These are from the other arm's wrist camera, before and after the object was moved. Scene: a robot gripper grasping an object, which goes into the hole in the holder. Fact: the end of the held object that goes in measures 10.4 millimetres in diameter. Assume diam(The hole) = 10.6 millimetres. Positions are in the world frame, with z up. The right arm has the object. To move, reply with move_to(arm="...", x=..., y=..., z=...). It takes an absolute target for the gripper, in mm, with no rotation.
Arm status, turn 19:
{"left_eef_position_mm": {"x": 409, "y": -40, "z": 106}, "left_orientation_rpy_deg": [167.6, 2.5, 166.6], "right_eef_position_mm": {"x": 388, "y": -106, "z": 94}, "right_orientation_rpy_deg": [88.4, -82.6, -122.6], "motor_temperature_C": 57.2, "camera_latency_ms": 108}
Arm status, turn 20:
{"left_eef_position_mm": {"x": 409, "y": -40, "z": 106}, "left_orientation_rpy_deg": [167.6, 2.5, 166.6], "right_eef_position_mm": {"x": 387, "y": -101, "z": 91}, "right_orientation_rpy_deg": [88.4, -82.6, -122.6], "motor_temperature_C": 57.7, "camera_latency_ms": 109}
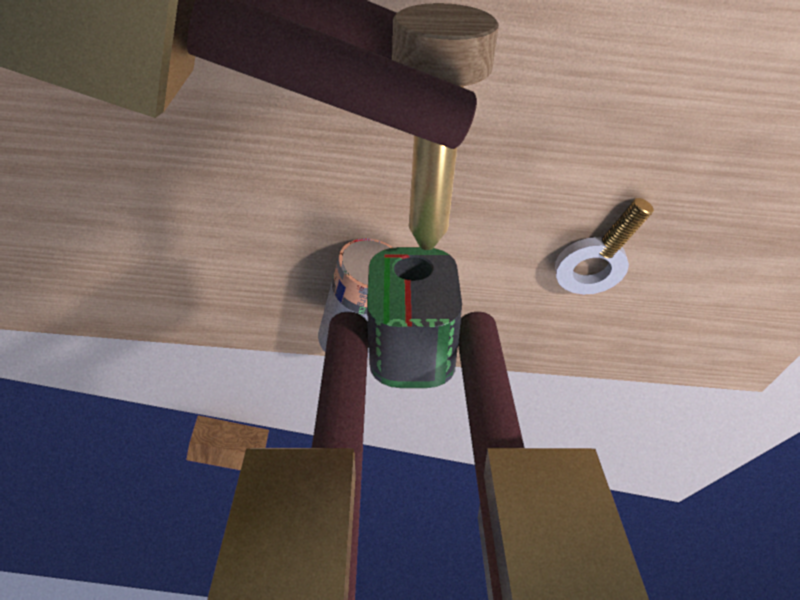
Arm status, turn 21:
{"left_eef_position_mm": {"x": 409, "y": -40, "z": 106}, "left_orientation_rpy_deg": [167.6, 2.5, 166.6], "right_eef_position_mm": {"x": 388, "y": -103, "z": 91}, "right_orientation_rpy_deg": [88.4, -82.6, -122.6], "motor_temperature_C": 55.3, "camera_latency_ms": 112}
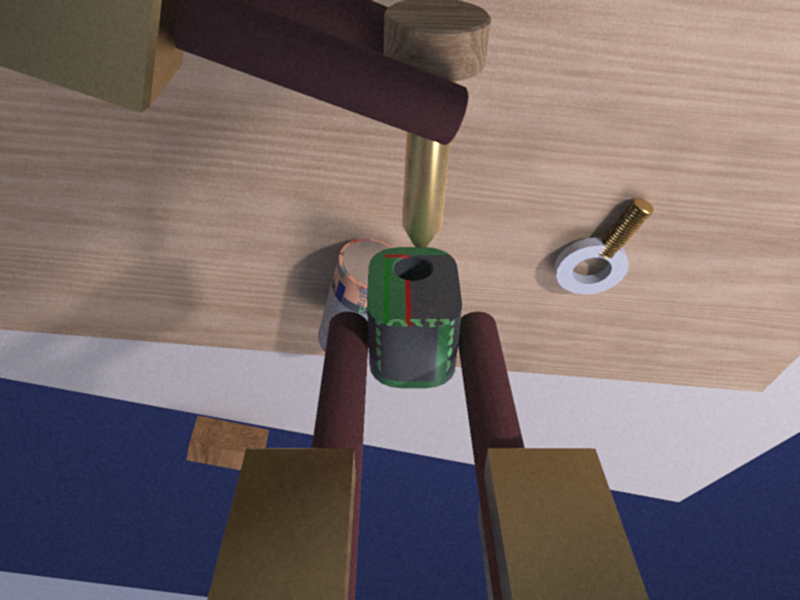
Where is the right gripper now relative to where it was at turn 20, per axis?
{"x": 1, "y": -2, "z": 0}
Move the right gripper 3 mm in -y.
move_to(arm="right", x=388, y=-106, z=91)
